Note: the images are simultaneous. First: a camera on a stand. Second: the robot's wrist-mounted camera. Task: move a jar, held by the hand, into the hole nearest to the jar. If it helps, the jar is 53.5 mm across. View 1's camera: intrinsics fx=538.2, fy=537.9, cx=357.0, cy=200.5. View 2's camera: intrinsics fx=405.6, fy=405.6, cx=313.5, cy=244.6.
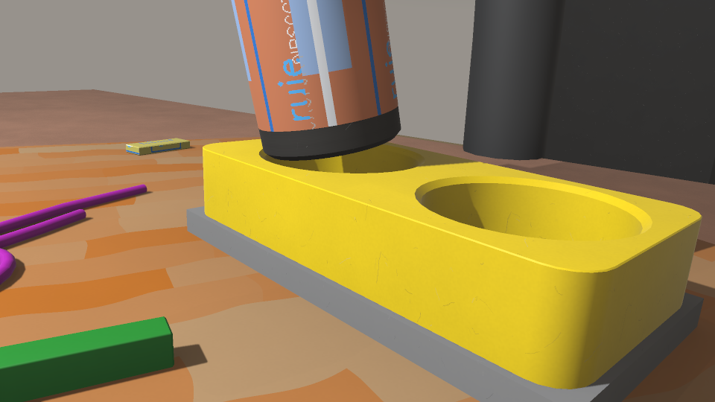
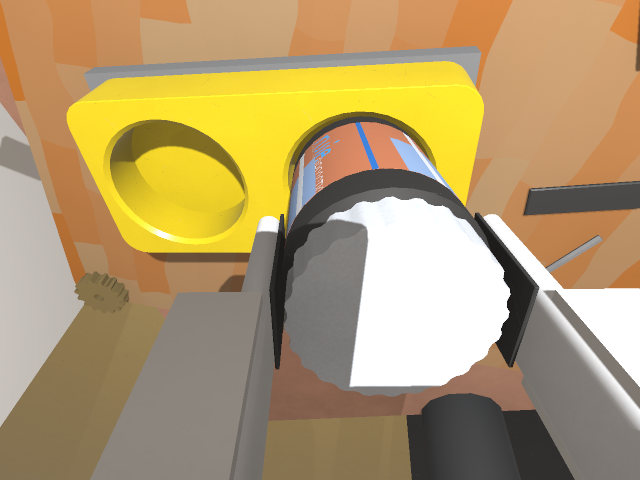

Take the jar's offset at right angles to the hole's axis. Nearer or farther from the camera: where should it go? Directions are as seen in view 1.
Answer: farther
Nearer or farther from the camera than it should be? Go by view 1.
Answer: nearer
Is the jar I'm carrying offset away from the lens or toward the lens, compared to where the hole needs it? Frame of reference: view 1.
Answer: It's offset toward the lens.
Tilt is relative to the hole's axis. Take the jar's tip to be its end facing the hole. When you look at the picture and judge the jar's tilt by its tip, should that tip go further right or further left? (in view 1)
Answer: The tip should go further left.
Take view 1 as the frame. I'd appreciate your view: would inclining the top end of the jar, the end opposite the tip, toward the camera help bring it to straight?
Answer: No
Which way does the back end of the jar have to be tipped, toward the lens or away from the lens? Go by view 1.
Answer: Away from the lens
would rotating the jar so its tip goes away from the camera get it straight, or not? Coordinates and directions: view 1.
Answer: no
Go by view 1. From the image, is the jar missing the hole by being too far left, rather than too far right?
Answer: Yes
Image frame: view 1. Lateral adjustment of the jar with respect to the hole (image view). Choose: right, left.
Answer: Right
